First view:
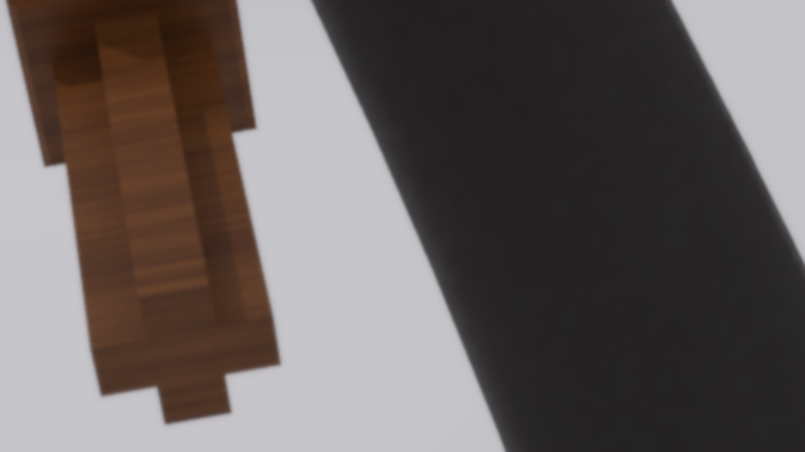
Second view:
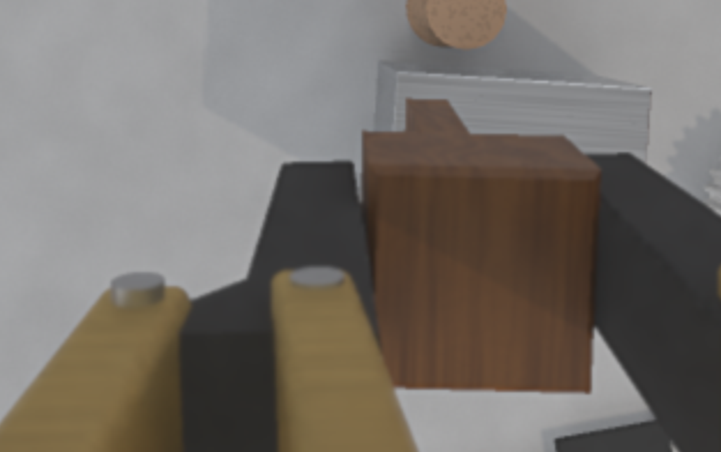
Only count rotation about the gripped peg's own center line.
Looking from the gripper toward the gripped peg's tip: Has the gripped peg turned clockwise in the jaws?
Yes

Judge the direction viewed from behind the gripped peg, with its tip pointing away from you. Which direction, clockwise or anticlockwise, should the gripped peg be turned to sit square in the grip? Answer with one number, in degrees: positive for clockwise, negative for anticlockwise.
-3

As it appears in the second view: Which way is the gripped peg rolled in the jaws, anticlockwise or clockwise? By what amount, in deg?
3° clockwise

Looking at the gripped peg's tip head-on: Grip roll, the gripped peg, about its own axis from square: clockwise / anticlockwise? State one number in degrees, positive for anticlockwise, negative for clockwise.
3
